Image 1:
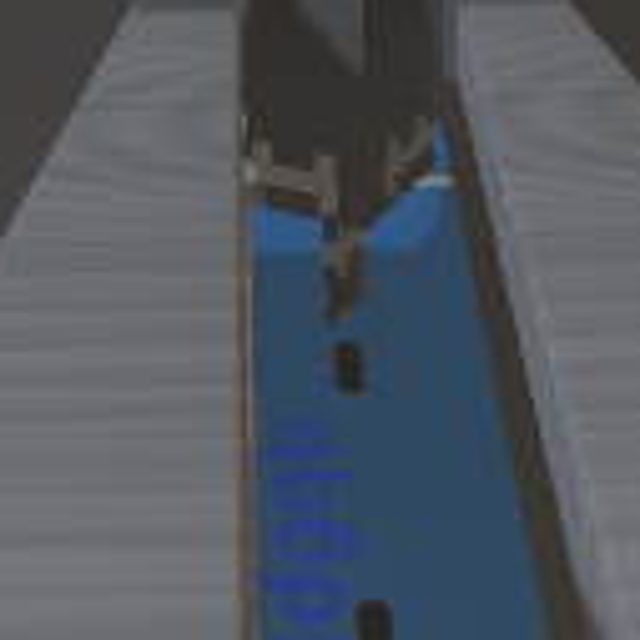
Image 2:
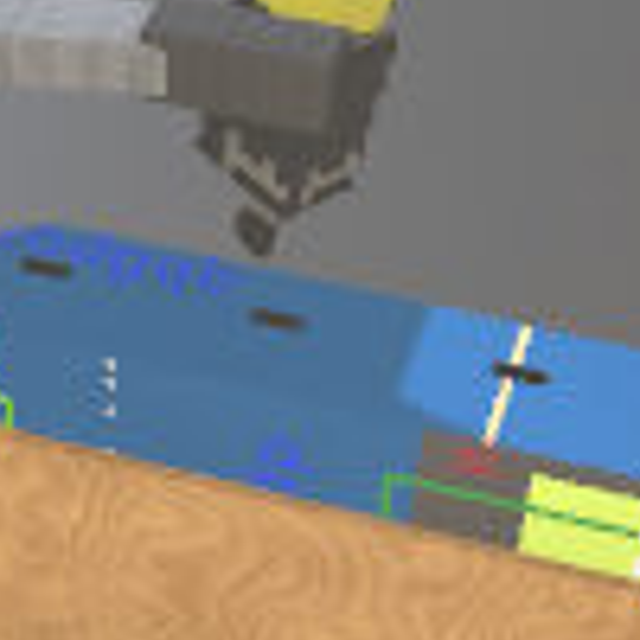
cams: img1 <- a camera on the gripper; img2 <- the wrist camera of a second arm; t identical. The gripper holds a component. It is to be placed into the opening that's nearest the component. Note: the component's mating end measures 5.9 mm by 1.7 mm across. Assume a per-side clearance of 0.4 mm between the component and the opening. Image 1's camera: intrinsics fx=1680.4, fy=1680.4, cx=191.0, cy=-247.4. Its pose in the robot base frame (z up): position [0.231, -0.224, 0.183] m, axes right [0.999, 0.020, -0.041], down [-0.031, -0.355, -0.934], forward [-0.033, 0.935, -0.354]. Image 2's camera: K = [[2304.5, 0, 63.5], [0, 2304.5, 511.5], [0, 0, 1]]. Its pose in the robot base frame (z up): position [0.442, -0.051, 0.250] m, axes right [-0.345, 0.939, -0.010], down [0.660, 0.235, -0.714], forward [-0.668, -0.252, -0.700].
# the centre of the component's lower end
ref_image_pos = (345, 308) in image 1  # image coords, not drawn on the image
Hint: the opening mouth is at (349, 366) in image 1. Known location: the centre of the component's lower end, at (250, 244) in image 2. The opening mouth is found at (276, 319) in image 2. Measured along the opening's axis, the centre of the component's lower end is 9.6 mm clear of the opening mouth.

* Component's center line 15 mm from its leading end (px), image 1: (341, 144)
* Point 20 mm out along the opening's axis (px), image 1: (347, 180)
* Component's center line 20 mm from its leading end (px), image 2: (290, 107)
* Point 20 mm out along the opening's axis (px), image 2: (286, 180)
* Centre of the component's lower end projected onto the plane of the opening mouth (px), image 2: (246, 309)
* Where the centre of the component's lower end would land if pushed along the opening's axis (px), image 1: (345, 397)
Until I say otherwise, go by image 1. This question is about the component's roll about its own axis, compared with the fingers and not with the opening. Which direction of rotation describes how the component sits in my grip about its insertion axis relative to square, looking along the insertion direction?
Clockwise
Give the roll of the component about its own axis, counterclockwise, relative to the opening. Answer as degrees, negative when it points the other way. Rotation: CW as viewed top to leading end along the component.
-29
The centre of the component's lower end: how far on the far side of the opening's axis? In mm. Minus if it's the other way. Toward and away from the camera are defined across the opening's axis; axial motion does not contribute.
-3.9
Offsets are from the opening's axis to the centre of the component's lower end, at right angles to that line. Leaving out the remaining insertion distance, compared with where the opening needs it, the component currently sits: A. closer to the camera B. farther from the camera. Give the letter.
A
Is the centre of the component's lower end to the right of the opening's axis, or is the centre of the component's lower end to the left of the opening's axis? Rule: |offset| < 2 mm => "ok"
ok
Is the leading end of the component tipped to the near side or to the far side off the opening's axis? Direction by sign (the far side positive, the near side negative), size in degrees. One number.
-10
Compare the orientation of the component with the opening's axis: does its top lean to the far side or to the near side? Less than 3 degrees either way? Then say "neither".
Far side
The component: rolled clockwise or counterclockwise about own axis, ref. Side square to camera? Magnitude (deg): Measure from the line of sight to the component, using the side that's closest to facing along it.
26 degrees clockwise
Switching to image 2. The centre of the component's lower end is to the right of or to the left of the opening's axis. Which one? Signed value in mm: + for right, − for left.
-3.6
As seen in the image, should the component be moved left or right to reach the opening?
Right
